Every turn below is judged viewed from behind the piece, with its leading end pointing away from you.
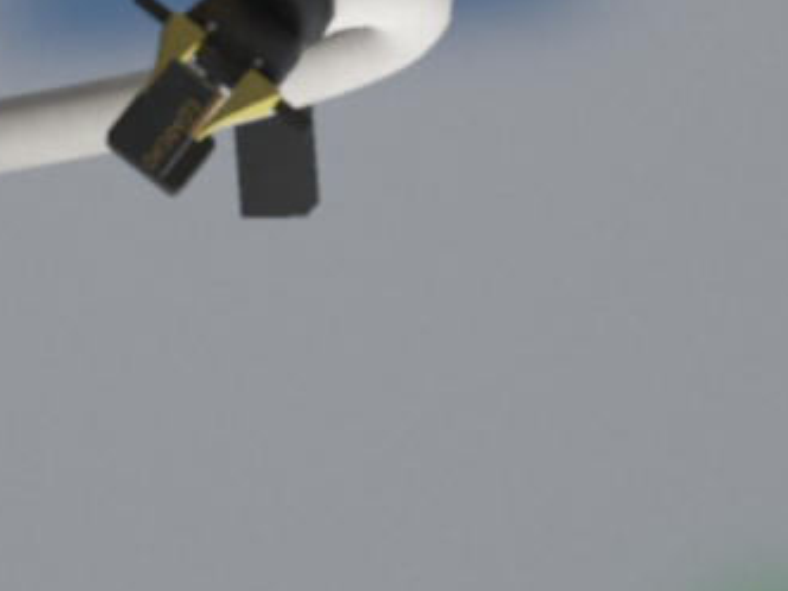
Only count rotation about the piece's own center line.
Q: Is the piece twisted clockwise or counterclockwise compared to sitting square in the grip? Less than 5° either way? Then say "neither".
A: neither
